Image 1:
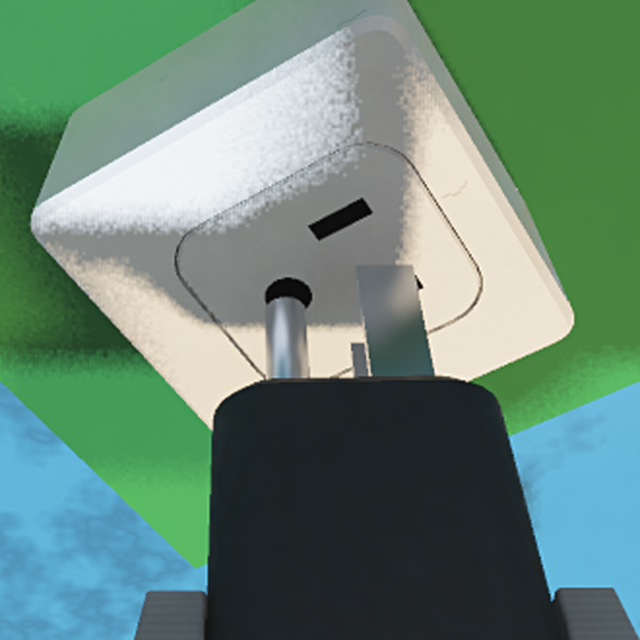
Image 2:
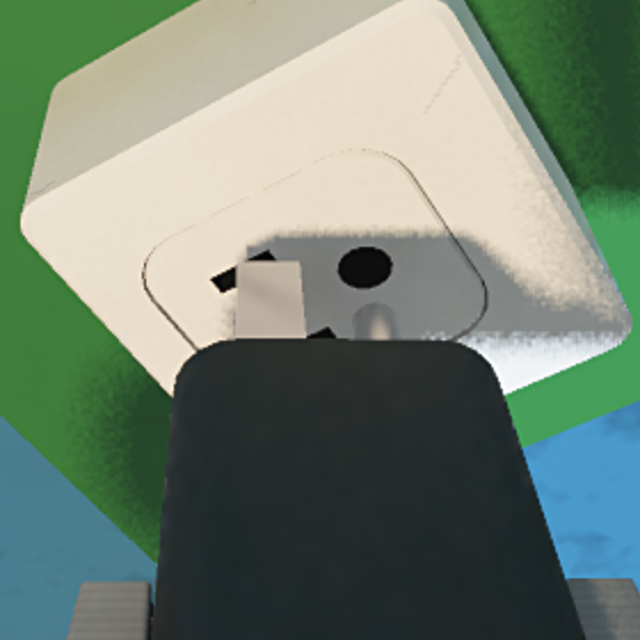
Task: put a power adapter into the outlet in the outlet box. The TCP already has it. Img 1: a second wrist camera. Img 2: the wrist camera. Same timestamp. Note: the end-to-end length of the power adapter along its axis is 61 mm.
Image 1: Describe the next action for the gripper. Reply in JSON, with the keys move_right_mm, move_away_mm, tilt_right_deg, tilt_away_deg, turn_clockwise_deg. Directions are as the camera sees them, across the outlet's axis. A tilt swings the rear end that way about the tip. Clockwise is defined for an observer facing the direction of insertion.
{"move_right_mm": -0.3, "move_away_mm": -0.8, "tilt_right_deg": 0, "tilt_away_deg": -8, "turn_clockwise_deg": -32}
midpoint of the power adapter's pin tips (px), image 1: (335, 307)
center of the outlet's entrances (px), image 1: (329, 276)
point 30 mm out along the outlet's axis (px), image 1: (348, 470)
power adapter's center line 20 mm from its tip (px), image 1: (351, 454)
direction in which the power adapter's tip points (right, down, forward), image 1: [-0.02, -0.62, 0.79]
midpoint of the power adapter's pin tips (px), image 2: (317, 319)
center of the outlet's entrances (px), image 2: (316, 290)
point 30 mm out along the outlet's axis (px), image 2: (344, 530)
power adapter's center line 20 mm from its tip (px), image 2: (331, 455)
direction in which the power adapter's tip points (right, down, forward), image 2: [0.01, -0.40, 0.92]
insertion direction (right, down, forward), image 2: [-0.01, -0.51, 0.86]
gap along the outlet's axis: 5.2 mm
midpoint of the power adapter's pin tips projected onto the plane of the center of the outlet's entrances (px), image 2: (313, 285)
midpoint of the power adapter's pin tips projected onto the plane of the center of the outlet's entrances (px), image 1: (332, 280)
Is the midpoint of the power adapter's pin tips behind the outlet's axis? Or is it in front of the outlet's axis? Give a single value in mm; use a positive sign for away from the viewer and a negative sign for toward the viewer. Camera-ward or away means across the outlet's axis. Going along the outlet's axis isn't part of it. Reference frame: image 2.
-0.8
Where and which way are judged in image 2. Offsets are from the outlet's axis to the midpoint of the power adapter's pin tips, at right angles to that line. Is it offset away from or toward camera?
Toward
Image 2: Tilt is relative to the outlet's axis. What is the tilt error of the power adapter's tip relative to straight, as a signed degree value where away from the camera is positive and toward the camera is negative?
+8°
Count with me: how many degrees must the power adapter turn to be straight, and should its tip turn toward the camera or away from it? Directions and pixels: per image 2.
8 degrees, toward the camera.
